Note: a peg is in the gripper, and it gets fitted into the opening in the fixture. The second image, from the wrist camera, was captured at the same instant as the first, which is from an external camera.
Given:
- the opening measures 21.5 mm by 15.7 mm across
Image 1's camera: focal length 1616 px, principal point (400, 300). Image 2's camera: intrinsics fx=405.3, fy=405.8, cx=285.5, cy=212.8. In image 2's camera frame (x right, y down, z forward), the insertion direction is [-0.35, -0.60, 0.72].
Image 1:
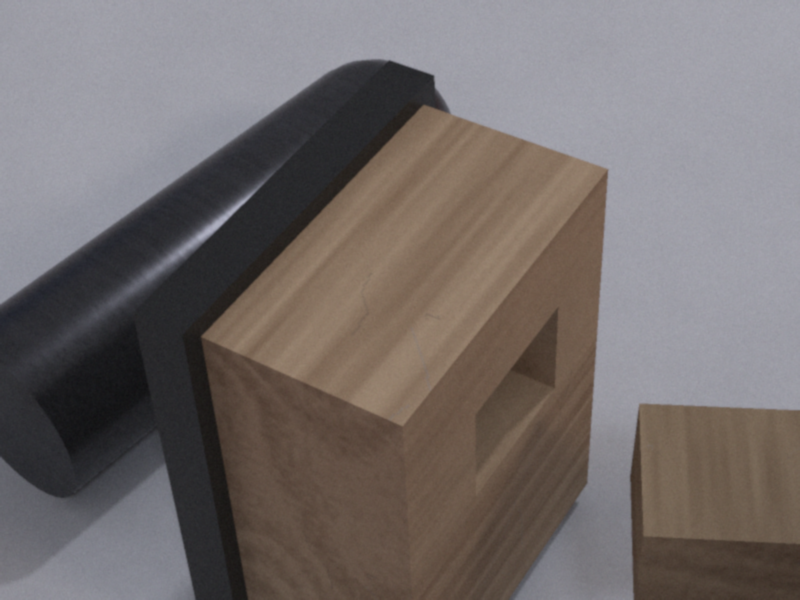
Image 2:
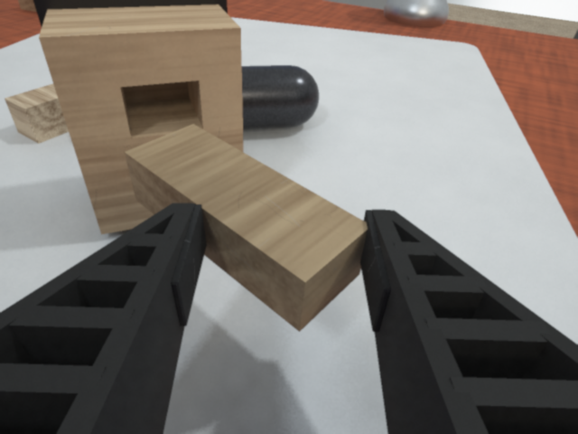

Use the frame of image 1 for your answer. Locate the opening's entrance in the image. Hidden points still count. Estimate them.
(517, 400)
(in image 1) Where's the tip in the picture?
(636, 504)
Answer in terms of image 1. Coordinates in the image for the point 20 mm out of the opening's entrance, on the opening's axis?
(659, 460)
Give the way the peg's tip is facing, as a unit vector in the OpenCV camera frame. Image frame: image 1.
[-1.00, -0.04, 0.07]
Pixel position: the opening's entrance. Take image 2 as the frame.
(164, 109)
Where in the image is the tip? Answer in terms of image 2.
(165, 161)
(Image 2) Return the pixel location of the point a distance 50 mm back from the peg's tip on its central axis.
(308, 258)
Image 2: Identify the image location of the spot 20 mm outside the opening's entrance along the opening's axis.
(174, 142)
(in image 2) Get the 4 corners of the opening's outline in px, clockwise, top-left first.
(120, 87), (199, 80), (203, 129), (131, 138)
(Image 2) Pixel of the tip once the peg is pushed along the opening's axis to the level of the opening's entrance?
(156, 129)
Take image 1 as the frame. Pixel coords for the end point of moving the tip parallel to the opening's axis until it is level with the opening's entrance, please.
(505, 446)
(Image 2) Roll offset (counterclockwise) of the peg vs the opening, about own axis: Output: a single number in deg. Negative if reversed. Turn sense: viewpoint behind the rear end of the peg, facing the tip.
1.0
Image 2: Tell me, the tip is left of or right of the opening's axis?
Left
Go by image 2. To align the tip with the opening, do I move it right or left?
Right
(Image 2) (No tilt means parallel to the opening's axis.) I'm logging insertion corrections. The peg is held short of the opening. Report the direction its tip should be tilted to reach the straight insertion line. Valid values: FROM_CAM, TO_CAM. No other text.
FROM_CAM
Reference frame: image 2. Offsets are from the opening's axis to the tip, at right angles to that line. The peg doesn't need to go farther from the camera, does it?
No, it doesn't.
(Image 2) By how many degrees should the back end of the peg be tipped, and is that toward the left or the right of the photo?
27.0°, toward the left.
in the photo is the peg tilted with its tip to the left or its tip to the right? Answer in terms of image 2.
left
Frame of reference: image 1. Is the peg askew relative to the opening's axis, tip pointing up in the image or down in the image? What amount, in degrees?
Down, 20.8 degrees
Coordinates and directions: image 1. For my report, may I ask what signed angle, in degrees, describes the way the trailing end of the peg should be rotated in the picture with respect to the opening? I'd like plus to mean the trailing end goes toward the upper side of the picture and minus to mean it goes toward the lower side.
-20.8°
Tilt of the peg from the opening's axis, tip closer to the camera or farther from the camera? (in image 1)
Closer
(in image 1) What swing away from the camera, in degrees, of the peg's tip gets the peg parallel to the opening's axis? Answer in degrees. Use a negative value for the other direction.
18.2
